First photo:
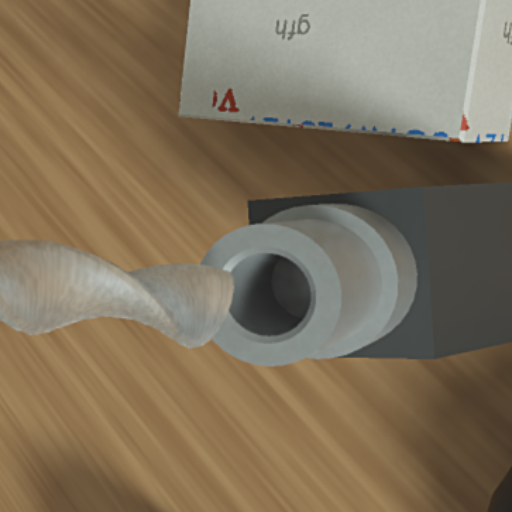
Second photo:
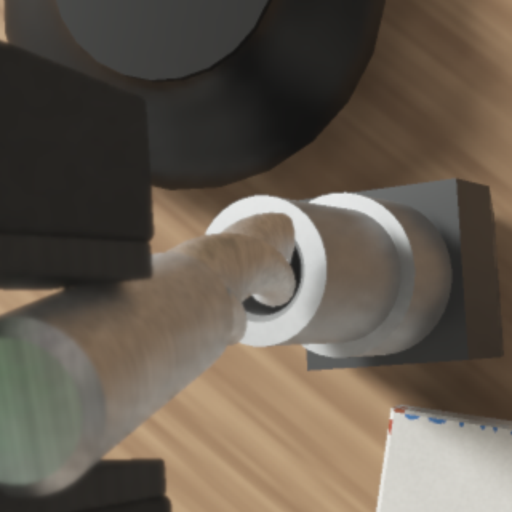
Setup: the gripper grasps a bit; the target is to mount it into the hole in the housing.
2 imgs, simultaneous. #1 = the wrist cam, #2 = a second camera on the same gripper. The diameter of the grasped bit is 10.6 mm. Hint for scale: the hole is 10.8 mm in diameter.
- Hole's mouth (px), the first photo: (264, 295)
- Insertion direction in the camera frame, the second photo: [0.51, -0.05, 0.86]
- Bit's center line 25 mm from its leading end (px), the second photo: (226, 282)
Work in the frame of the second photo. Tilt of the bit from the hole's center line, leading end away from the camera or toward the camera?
Away
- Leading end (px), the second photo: (270, 256)
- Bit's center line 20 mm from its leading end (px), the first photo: (99, 295)
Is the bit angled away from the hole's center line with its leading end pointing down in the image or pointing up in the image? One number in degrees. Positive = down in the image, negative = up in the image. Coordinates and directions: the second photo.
-7
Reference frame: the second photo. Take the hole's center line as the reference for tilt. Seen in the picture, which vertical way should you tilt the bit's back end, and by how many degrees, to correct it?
Up, 7°
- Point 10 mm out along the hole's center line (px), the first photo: (238, 302)
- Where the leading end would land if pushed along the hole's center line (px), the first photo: (227, 304)
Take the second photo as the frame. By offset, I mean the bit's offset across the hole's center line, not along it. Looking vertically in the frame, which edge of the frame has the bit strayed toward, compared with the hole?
The top edge
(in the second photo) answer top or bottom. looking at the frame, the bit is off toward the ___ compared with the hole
top
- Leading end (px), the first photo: (211, 308)
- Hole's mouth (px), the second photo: (259, 271)
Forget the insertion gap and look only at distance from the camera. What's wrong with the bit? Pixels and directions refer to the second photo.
Too close to the camera.
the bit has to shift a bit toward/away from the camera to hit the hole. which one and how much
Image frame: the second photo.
away, 4.6 mm
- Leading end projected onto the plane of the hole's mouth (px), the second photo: (293, 258)
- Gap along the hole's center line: 5.7 mm
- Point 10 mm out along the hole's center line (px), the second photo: (216, 269)
